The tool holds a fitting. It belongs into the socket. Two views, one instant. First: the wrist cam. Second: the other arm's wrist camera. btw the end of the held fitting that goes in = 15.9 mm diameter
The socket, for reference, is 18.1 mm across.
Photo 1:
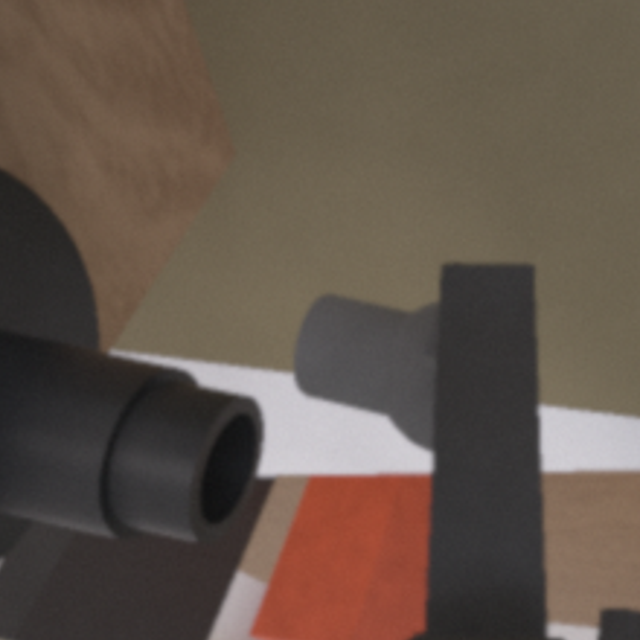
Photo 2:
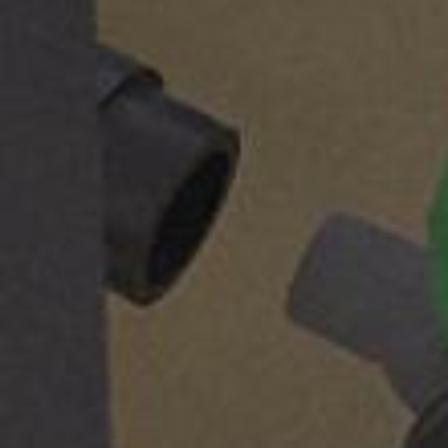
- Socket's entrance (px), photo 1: (230, 468)
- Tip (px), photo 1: (316, 344)
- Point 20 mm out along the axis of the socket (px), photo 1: (352, 495)
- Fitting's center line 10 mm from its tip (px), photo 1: (379, 359)
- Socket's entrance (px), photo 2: (187, 218)
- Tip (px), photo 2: (313, 263)
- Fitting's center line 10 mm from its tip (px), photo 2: (386, 299)
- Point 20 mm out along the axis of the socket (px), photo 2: (342, 302)
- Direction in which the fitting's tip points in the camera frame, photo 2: [-0.82, -0.39, 0.43]
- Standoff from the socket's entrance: 11.0 mm
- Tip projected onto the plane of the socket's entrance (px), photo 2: (238, 223)
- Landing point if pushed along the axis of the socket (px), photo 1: (246, 329)
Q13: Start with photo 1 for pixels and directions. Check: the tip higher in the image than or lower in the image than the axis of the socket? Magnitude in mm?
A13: 21.3 mm higher
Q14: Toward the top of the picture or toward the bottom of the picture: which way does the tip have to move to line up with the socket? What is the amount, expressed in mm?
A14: 21.3 mm down
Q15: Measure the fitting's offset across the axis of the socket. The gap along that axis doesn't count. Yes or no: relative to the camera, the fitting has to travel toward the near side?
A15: No
